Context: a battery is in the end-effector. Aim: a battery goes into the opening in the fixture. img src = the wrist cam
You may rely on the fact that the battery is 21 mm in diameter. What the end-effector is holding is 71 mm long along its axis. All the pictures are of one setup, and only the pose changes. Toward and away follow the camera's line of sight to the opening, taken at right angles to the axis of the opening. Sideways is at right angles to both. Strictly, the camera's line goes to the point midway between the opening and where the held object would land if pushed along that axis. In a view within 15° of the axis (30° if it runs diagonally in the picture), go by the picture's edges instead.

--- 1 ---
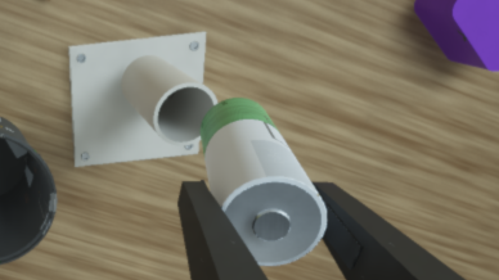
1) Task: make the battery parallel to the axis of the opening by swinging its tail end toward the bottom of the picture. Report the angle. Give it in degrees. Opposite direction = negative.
1
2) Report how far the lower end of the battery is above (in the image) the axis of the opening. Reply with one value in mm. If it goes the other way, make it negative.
4
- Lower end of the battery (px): (234, 129)
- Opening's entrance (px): (185, 115)
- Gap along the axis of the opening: 31 mm

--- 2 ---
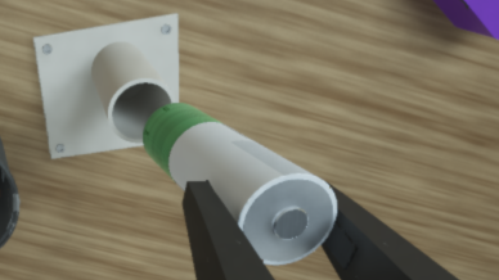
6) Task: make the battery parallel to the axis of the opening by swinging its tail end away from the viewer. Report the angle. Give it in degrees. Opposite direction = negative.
3
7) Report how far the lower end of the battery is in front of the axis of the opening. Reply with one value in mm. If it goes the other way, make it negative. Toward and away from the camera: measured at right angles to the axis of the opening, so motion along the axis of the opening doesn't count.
-4
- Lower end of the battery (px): (173, 134)
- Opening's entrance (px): (142, 111)
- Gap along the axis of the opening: 21 mm

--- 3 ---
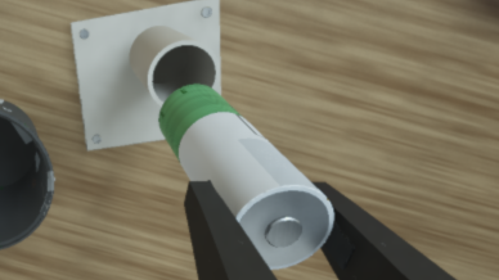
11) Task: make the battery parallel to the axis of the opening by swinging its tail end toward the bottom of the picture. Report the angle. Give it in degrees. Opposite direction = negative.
-6
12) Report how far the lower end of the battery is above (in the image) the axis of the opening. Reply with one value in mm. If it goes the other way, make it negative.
-9
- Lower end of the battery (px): (190, 115)
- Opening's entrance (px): (183, 77)
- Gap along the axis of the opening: 19 mm

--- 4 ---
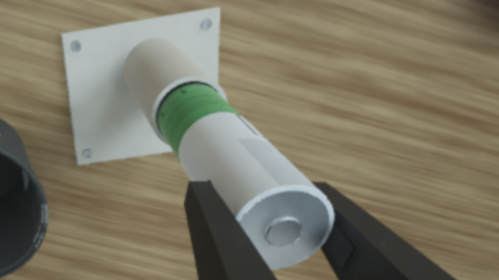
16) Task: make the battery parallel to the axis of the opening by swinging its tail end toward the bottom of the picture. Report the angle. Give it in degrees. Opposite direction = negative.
0
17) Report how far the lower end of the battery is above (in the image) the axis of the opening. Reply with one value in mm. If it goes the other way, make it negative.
0
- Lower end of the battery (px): (190, 115)
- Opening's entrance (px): (189, 113)
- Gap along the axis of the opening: 2 mm

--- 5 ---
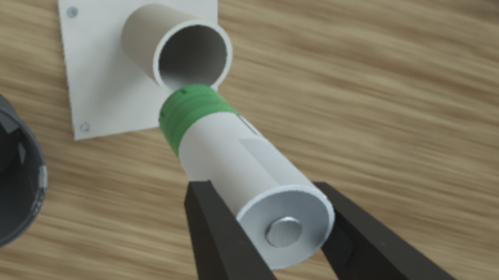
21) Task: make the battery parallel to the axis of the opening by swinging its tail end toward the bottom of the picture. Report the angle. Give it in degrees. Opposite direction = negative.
-4
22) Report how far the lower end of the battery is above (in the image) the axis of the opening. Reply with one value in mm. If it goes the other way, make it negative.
-17
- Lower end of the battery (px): (190, 115)
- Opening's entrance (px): (192, 60)
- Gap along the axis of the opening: 4 mm

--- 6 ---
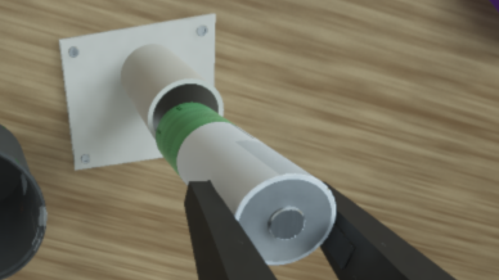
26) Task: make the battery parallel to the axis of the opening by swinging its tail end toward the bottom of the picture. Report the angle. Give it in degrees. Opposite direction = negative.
5
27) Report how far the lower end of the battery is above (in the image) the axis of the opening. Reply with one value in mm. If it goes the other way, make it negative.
-5
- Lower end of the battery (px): (187, 133)
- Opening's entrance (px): (185, 115)
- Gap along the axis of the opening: 4 mm
